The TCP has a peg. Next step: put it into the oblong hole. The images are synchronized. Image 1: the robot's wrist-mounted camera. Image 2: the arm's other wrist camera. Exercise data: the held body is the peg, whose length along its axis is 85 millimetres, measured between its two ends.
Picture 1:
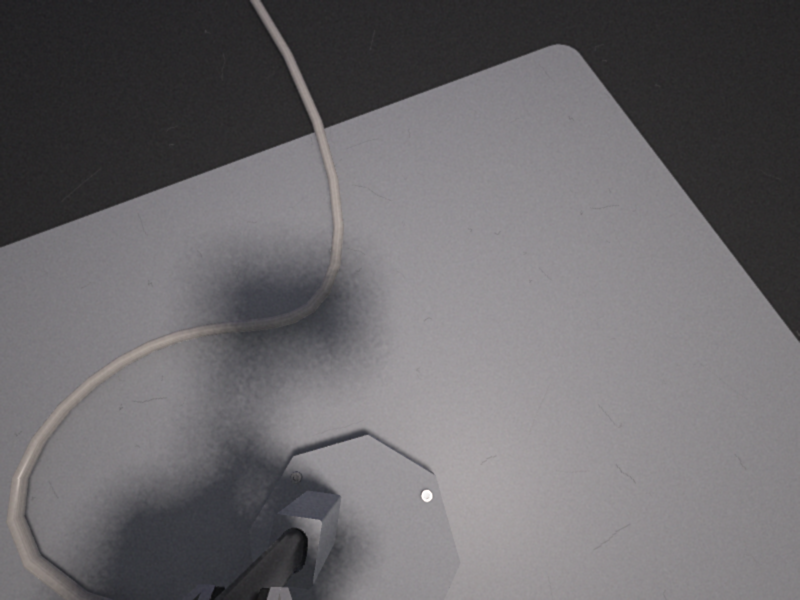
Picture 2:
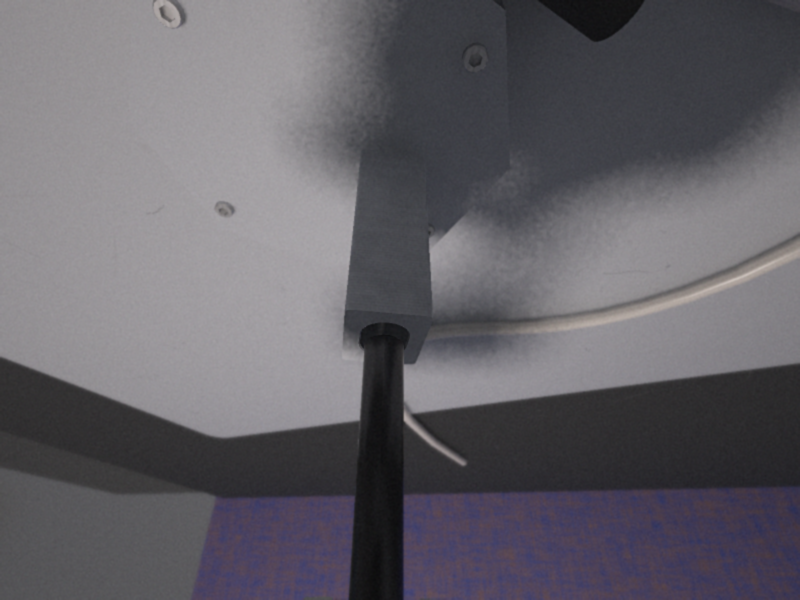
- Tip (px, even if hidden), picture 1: (291, 548)
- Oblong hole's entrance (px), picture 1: (292, 550)
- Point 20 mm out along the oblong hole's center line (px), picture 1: (273, 574)
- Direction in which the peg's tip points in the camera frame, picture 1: [0.01, 0.30, 0.95]
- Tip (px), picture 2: (383, 347)
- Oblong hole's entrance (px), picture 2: (383, 340)
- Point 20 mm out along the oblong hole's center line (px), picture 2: (380, 448)
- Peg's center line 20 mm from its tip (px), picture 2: (380, 457)
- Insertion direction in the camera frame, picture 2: [0.02, -0.82, 0.58]
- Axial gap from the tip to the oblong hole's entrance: 1.0 mm
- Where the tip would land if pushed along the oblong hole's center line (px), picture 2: (384, 342)
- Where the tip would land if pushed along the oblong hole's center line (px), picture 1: (292, 547)

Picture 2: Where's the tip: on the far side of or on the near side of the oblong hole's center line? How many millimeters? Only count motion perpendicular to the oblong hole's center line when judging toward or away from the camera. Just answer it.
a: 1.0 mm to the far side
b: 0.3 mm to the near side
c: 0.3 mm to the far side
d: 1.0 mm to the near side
a

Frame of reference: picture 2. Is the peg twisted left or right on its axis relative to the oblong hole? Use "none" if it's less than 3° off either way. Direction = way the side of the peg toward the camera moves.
Left

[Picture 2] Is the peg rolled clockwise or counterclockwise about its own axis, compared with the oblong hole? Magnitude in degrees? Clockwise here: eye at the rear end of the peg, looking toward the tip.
6° counterclockwise

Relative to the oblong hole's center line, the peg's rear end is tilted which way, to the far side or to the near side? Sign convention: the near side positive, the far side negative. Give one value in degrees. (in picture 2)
0

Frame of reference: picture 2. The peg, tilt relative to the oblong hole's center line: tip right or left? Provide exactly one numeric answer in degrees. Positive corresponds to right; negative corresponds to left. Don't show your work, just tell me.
0
